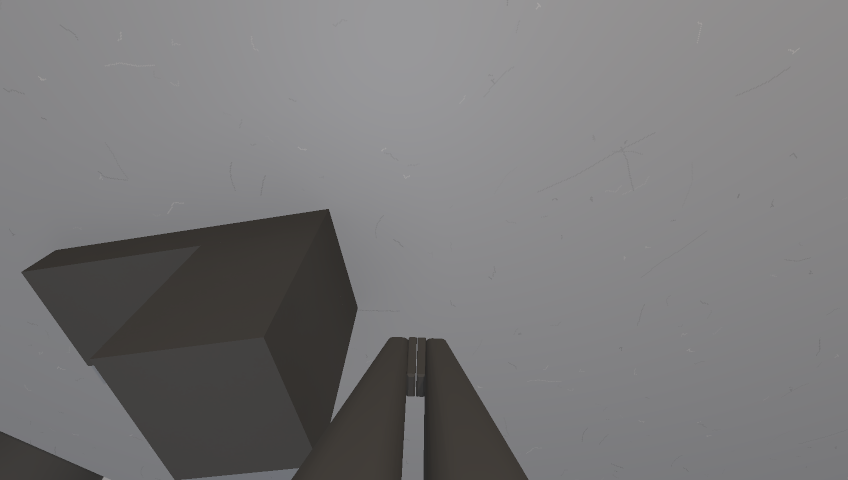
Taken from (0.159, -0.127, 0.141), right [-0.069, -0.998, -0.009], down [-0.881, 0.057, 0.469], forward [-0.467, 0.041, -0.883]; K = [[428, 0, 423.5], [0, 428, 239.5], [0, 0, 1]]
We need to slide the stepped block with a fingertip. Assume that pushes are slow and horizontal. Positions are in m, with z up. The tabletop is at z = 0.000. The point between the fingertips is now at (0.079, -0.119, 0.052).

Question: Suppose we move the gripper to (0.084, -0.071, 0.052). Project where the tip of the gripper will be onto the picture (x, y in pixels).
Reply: (238, 341)

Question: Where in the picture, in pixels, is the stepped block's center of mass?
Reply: (228, 317)

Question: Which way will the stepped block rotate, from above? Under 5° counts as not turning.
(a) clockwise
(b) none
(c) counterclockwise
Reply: c
